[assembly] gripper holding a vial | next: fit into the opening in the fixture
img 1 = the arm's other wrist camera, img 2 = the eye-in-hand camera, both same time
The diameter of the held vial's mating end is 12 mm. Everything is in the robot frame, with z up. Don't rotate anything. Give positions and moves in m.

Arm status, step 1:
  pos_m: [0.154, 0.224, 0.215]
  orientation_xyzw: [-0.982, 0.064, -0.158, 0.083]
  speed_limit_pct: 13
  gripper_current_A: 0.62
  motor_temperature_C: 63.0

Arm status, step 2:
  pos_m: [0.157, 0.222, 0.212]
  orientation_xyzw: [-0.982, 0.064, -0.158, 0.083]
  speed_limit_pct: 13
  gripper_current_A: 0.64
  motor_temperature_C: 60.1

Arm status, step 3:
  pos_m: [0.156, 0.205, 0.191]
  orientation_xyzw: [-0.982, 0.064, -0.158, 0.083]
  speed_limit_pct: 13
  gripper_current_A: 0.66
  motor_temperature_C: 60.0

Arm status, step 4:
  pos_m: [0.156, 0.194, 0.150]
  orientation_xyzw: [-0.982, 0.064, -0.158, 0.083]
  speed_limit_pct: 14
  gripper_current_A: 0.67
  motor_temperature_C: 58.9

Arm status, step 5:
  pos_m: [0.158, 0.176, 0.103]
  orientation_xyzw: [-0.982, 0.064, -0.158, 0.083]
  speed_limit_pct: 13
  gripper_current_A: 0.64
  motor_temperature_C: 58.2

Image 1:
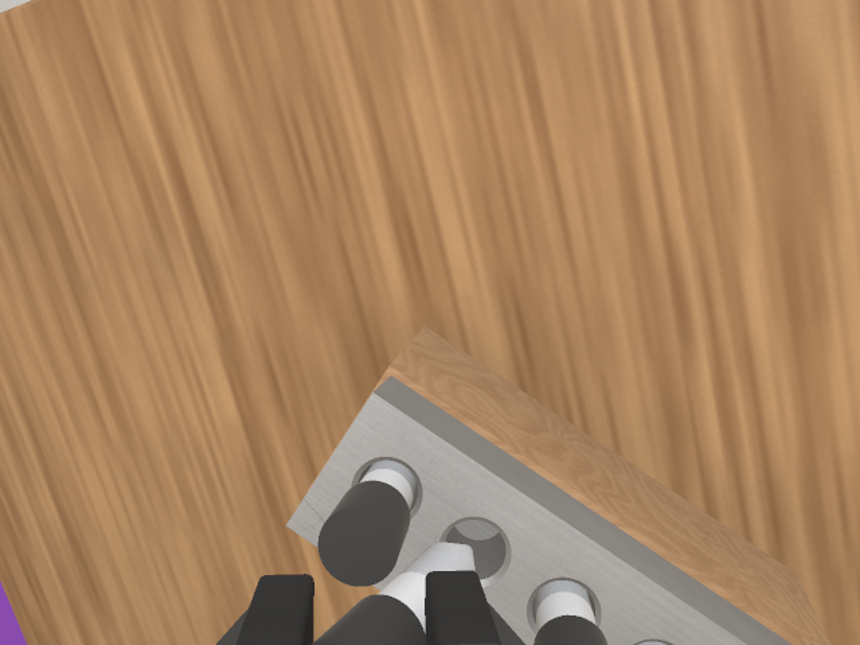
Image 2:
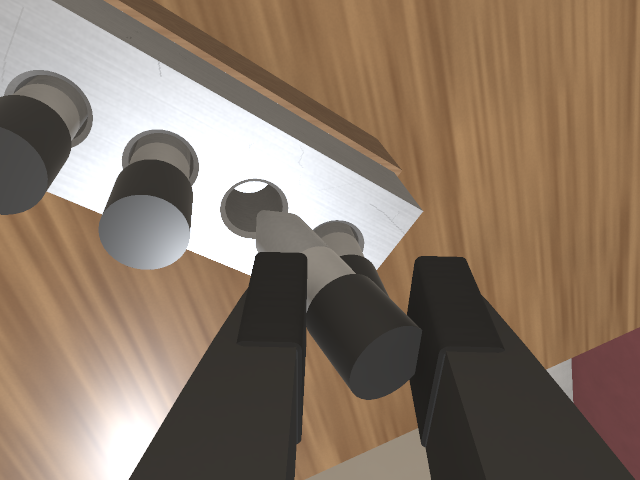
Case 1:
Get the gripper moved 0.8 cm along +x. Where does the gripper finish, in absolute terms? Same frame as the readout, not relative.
[0.166, 0.176, 0.103]
